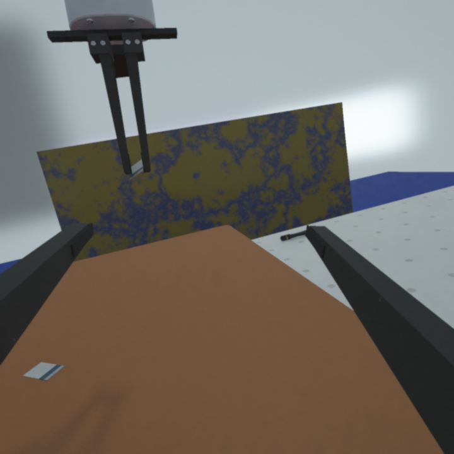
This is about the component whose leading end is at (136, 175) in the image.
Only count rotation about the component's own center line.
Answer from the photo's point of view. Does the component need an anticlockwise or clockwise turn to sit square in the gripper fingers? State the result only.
Clockwise
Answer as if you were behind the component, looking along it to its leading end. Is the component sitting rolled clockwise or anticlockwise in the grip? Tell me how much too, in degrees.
Clockwise, 31°
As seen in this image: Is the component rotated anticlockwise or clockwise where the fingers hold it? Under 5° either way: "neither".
Anticlockwise
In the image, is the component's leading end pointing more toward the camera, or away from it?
Toward
